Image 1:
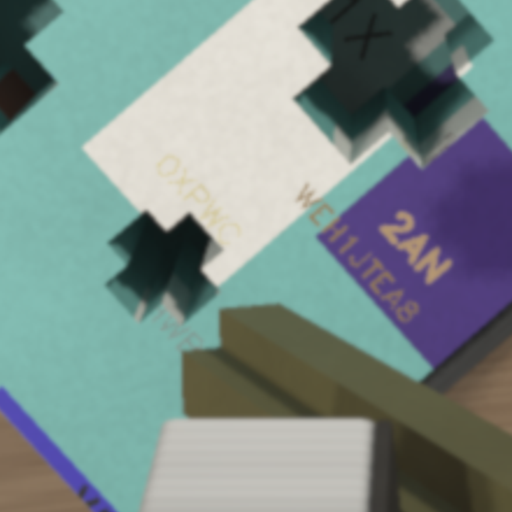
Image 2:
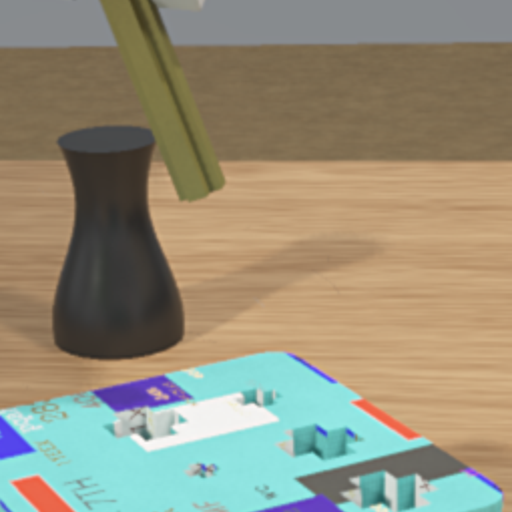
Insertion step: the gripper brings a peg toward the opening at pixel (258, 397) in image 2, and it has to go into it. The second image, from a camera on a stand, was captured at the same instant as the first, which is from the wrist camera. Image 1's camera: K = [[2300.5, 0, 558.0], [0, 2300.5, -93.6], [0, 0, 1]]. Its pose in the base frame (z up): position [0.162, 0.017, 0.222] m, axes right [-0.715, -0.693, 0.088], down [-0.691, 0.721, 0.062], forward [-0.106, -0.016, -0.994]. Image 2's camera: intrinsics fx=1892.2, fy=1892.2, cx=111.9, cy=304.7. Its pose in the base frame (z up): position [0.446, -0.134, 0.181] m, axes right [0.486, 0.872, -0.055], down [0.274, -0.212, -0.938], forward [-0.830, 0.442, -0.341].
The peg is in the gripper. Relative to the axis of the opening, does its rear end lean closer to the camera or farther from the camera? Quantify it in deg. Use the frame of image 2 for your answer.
2 deg farther
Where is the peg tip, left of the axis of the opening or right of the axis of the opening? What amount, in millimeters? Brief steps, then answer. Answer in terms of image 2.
Leading end at (203, 192), opening at (258, 397)
Gap along the axis ≈ 44.4 mm
Pushed straight in, it lands at (211, 399)
Its miss has a component of 46.6 px left
Scale that way ≈ 4.89 px/mm
Offset = 46.6 / 4.89 = 9.5 mm
Final answer: 9.5 mm left
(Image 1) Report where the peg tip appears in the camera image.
(250, 375)
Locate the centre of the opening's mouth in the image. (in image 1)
(164, 267)
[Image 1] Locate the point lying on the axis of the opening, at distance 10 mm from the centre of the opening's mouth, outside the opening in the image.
(153, 294)
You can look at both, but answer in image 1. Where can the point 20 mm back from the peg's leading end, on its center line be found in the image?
(347, 442)
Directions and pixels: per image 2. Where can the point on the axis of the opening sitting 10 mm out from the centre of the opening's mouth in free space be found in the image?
(256, 352)
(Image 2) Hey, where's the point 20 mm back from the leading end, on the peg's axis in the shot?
(166, 99)
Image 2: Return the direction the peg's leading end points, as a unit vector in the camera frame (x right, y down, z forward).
[0.37, 0.89, 0.28]
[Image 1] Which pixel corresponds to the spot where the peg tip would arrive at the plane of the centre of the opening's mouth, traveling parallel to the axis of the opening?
(274, 235)
